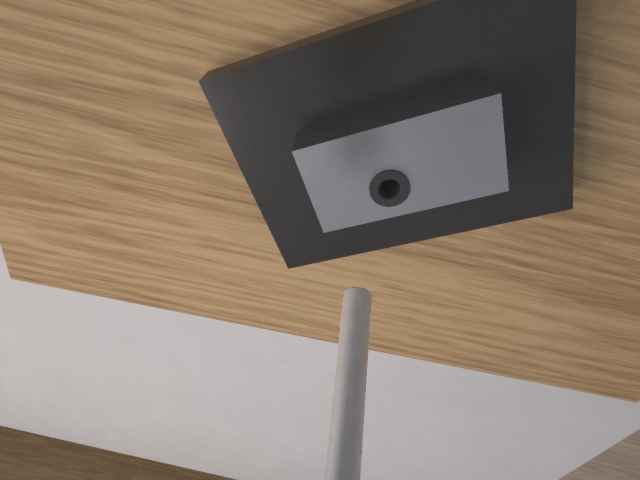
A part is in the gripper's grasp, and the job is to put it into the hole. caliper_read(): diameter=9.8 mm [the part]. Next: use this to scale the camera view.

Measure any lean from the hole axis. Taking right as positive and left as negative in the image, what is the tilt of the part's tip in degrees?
6°
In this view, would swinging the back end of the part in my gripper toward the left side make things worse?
Yes
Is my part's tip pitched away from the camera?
No.
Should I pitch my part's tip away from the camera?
Yes.
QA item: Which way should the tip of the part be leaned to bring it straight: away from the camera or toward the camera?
The tip should be leaned 18° away from the camera.
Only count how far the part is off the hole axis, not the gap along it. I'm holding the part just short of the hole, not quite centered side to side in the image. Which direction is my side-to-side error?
Leftward.
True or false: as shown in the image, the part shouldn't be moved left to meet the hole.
True
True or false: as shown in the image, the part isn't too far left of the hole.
False
